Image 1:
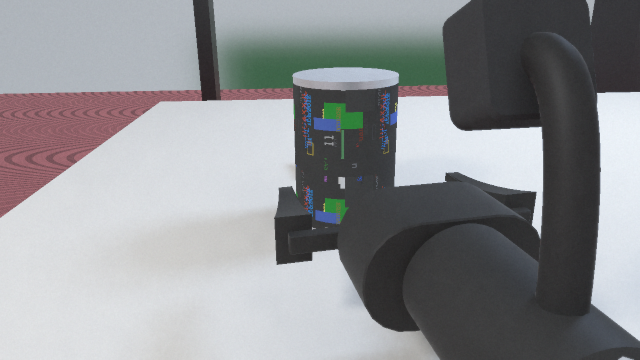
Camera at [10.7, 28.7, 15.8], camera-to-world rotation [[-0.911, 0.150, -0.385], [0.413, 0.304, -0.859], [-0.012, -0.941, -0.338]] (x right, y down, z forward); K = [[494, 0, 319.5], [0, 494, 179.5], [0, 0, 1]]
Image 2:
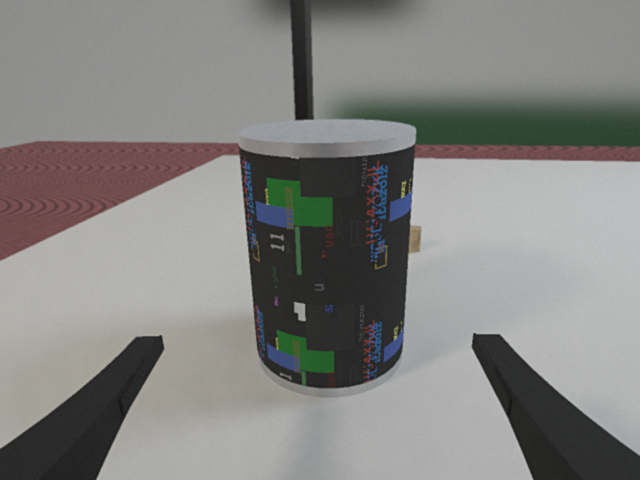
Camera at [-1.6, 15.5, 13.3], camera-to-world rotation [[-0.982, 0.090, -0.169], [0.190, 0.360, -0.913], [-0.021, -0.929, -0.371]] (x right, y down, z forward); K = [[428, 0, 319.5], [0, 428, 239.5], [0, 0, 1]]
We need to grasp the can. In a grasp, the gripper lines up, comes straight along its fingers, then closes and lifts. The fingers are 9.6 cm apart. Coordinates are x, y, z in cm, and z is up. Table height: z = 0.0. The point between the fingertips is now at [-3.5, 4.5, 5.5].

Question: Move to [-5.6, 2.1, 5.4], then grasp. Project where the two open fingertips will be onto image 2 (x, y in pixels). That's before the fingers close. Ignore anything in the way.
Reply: [231, 299] and [490, 297]

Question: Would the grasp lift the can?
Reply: No
